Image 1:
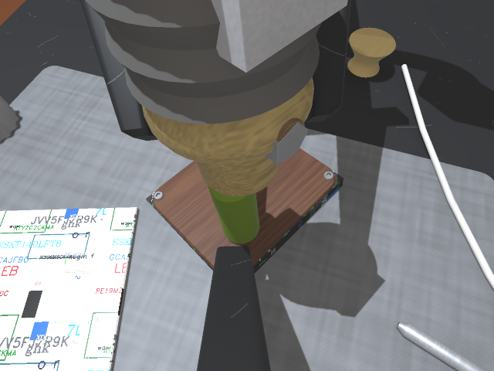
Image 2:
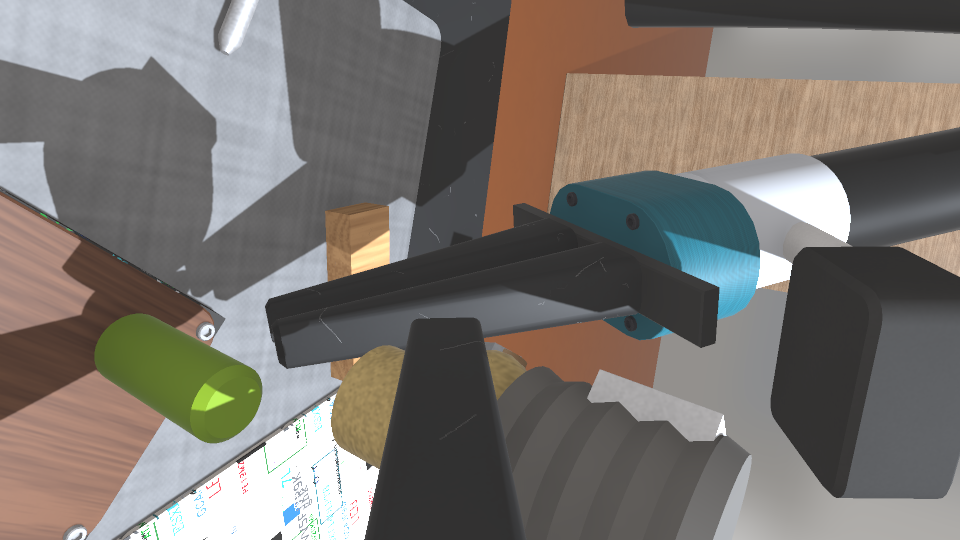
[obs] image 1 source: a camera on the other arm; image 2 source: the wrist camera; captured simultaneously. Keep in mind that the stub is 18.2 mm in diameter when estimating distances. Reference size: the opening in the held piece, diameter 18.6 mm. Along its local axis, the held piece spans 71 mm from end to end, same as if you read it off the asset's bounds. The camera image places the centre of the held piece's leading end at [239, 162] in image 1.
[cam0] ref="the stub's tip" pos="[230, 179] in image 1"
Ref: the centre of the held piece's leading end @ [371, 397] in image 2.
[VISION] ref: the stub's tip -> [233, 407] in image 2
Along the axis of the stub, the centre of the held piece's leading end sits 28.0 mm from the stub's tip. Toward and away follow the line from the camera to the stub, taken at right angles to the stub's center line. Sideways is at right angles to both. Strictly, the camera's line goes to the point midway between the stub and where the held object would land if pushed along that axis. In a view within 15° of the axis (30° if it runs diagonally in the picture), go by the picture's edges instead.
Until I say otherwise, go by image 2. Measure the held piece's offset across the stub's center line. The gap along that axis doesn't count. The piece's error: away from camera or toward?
Away from the camera.
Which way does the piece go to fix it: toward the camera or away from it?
Toward the camera, 4.4 mm.
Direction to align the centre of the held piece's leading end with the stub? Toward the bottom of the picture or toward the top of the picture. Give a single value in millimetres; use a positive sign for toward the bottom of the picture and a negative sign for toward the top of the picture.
15.0
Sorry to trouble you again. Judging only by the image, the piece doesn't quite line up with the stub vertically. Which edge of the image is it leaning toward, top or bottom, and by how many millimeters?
Top, 15.0 mm
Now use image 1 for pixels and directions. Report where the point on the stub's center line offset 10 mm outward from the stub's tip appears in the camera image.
[226, 163]
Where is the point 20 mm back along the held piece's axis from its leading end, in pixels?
[230, 110]
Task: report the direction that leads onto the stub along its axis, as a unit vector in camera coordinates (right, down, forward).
[0.08, 0.54, 0.84]
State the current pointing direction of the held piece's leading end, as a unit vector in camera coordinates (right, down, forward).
[0.08, 0.54, 0.84]
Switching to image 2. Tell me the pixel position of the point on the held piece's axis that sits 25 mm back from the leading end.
[468, 444]
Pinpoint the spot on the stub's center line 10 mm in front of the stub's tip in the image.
[263, 424]
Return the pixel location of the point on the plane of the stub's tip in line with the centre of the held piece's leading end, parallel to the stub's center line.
[282, 354]
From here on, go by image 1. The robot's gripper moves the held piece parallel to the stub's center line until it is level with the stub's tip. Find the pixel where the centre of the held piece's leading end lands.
[248, 210]
